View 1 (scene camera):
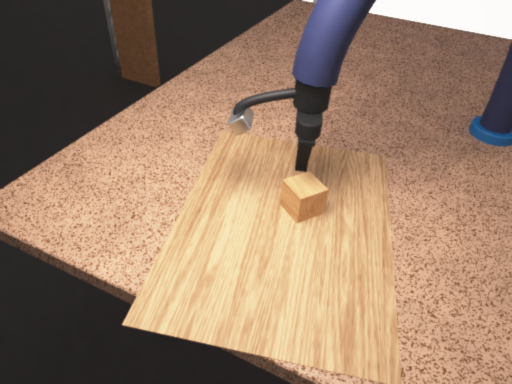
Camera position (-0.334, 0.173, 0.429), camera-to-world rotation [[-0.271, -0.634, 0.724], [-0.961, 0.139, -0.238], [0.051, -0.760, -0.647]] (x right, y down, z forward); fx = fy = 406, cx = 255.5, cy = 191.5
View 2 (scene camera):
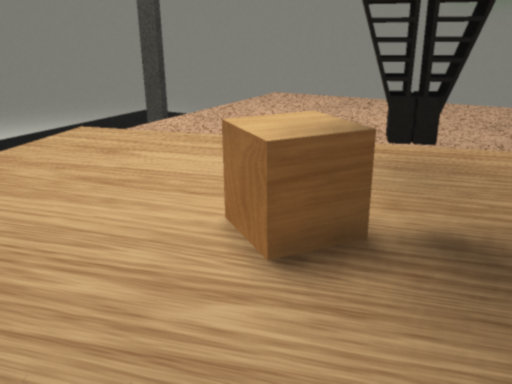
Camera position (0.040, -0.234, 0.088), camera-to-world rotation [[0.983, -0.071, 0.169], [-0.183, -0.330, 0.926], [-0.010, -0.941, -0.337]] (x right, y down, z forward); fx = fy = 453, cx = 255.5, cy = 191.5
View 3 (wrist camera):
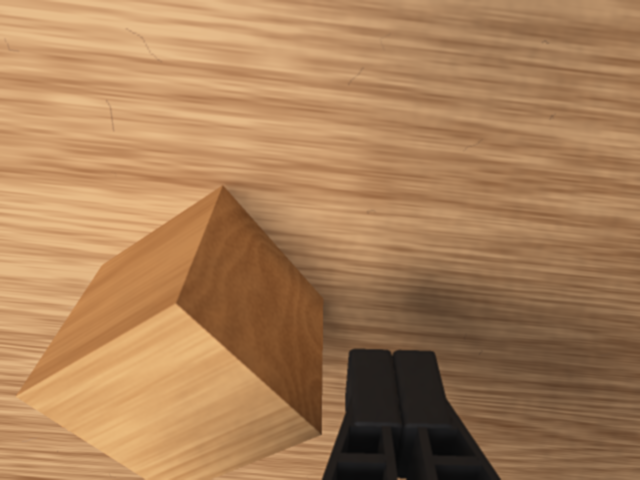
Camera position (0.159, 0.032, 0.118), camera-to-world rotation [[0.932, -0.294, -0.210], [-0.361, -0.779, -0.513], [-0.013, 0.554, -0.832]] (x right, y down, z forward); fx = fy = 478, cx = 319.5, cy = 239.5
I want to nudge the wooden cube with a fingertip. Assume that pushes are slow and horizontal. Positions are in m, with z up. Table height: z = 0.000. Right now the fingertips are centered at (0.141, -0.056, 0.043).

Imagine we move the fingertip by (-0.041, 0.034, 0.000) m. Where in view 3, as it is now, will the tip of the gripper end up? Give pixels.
(162, 321)

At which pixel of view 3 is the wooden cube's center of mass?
(197, 338)

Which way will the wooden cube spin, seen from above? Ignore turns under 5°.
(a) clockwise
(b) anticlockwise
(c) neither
b

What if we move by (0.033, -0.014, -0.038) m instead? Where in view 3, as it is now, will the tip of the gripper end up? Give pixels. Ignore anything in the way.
(495, 279)

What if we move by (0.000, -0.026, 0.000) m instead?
(416, 438)
